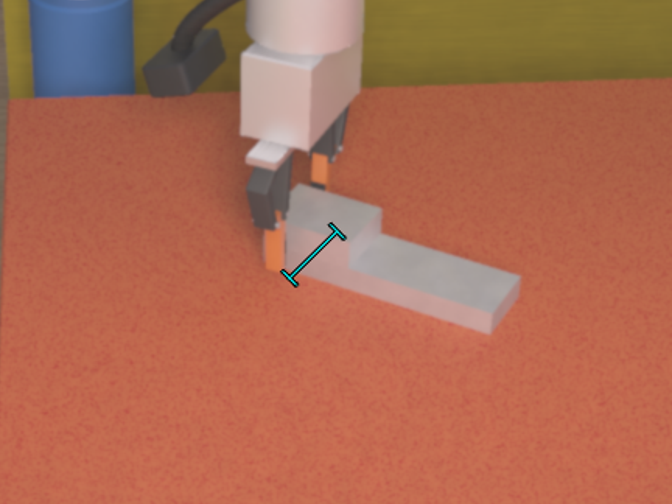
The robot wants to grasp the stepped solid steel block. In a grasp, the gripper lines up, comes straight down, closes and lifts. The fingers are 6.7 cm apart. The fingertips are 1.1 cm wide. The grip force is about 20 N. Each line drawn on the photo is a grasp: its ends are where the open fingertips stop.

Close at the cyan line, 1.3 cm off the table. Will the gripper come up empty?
Yes
